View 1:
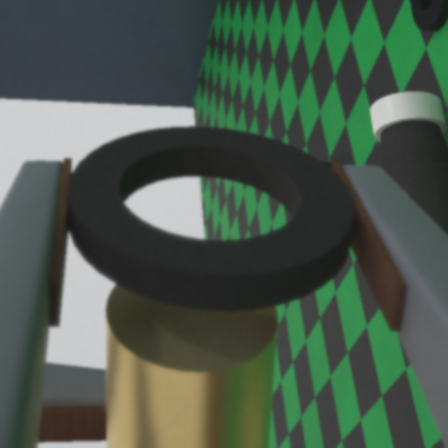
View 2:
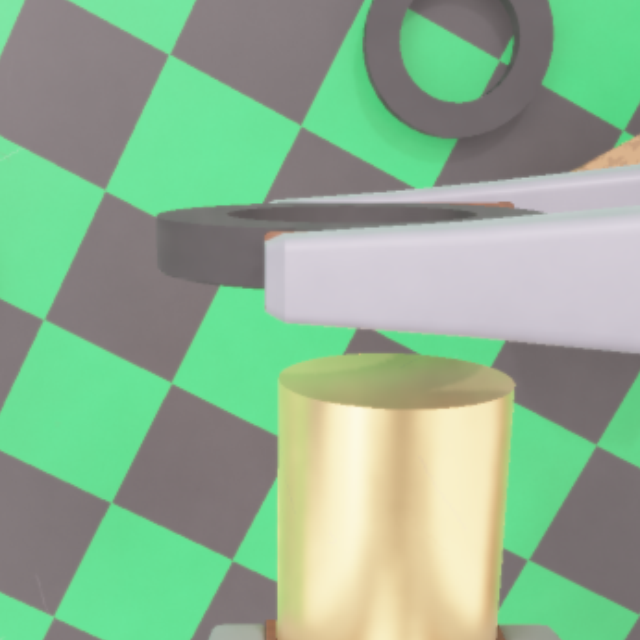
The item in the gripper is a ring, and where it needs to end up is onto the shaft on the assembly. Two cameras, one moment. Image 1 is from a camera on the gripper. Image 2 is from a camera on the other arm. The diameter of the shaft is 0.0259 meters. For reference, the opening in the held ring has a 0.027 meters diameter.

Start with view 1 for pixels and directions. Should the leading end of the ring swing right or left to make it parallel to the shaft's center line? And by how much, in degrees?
1° right
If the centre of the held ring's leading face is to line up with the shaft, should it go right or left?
Left
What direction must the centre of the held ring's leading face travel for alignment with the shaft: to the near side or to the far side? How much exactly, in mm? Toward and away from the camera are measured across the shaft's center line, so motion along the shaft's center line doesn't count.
5.4 mm to the near side
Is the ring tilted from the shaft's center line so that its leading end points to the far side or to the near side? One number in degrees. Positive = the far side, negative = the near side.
0
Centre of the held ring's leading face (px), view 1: (206, 221)
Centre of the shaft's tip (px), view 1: (191, 309)
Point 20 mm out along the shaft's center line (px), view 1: (194, 193)
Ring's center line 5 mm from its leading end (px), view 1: (208, 192)
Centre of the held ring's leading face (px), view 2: (349, 266)
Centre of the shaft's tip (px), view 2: (395, 378)
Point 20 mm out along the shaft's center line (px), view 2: (402, 194)
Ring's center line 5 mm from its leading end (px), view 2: (350, 219)
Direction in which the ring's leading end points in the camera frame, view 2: [0.00, 0.96, 0.27]
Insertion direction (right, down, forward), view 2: [0.00, 0.96, 0.29]
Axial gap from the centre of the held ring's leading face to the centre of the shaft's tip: 12.1 mm
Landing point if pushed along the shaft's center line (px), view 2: (347, 373)
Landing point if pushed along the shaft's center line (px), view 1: (204, 287)
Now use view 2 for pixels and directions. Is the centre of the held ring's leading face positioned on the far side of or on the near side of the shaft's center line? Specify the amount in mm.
1.9 mm to the far side
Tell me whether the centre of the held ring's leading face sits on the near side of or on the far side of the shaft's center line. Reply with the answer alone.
Far side
